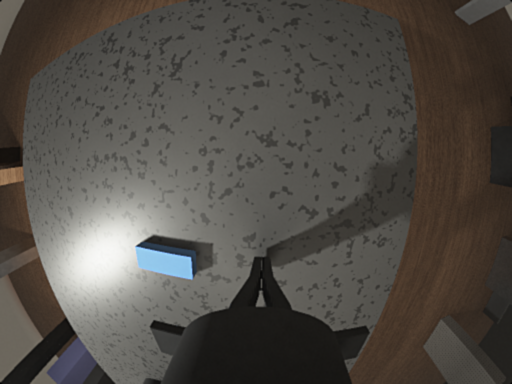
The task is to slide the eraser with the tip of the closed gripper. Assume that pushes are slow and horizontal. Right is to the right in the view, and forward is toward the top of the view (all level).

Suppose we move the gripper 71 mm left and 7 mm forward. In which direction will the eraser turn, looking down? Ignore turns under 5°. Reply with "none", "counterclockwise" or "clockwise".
counterclockwise
